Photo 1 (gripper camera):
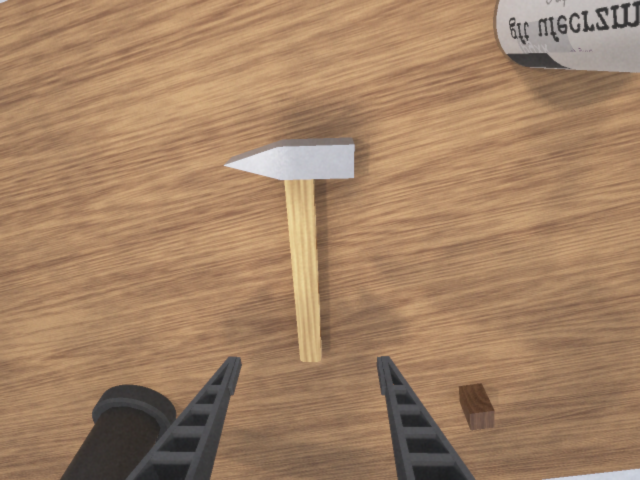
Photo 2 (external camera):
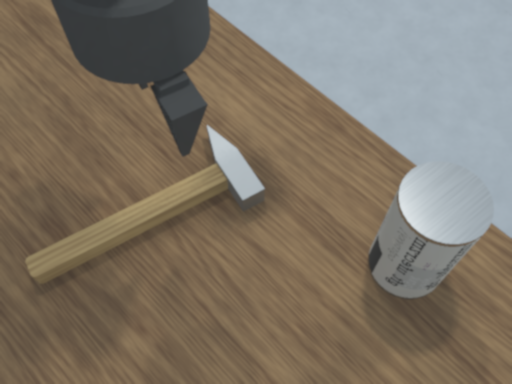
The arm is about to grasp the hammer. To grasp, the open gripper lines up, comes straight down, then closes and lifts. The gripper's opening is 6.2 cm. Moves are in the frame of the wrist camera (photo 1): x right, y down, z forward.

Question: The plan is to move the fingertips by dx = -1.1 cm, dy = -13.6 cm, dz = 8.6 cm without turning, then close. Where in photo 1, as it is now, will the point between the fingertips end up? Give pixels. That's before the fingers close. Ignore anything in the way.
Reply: (298, 126)

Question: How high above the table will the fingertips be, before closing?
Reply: 0.5 cm

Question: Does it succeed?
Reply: No
